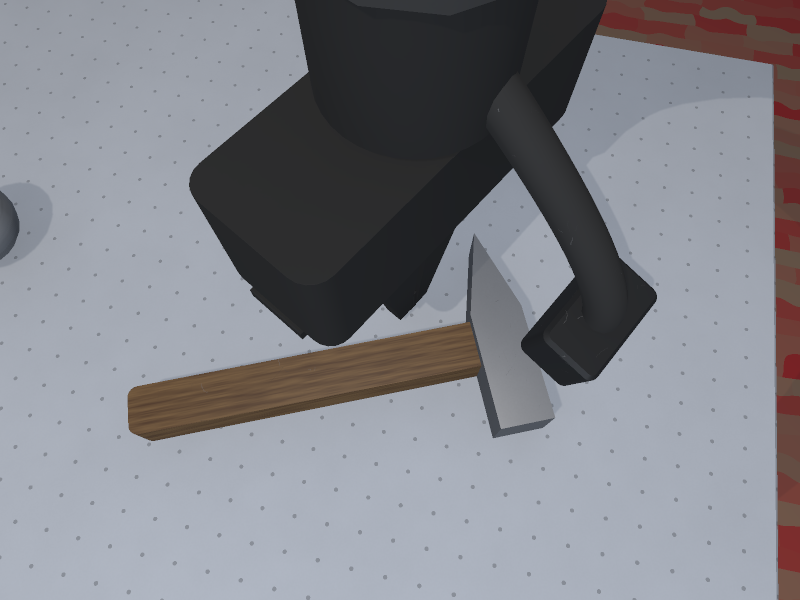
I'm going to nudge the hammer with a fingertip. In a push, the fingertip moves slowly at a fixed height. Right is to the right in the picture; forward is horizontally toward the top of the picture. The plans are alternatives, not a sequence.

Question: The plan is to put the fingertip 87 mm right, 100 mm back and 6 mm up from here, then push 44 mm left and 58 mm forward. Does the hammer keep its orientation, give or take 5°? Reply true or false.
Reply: true

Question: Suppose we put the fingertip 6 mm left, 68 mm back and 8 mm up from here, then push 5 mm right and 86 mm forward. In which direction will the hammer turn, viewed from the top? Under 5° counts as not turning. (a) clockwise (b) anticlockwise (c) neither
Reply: a

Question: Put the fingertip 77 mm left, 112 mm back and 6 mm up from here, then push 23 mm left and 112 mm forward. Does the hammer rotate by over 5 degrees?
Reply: Yes.

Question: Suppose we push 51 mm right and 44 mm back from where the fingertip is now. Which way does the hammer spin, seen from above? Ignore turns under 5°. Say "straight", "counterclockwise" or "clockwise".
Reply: counterclockwise

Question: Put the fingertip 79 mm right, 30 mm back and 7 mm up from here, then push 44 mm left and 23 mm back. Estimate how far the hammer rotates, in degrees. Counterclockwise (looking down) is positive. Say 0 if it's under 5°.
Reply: -39
